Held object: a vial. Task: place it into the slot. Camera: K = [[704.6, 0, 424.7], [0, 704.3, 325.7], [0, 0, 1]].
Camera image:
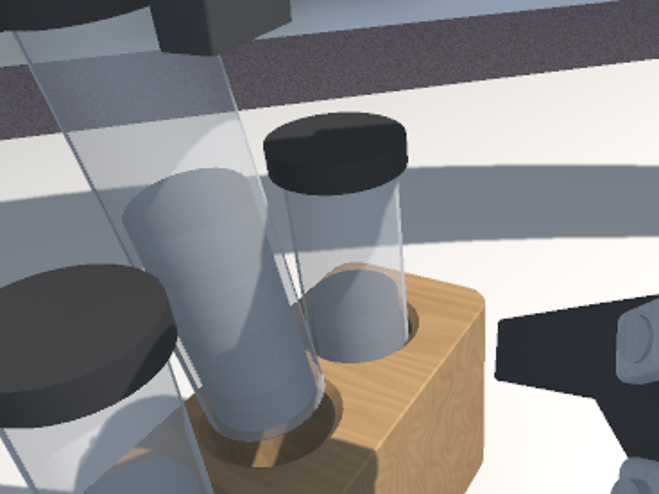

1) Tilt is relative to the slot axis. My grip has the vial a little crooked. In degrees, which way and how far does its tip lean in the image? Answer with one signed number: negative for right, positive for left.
-6°
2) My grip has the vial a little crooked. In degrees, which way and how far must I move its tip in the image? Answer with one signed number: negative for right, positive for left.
6°
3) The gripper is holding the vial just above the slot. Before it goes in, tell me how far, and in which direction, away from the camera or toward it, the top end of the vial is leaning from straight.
4 degrees, toward the camera
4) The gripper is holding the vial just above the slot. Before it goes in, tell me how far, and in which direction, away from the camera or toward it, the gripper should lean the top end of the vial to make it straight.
4 degrees, away from the camera
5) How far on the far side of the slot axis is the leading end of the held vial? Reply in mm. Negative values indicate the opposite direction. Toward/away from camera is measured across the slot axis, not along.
-0.1
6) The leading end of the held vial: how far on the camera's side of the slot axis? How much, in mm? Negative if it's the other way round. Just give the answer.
+0.1
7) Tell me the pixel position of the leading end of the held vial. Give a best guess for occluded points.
(267, 397)
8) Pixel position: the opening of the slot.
(271, 414)
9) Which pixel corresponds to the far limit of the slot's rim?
(262, 376)
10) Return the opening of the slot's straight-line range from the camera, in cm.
16.1 cm
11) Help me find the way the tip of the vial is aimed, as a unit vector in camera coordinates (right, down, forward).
[0.13, 0.74, 0.66]
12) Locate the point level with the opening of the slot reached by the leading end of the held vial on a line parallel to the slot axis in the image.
(271, 414)
